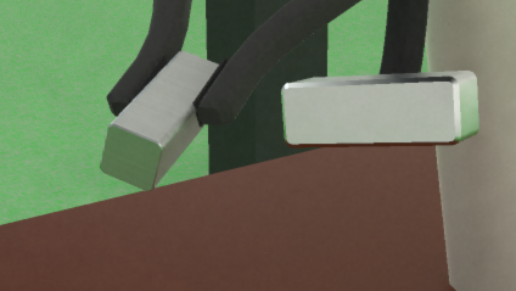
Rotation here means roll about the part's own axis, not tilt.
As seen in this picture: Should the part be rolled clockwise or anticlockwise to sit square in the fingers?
anticlockwise
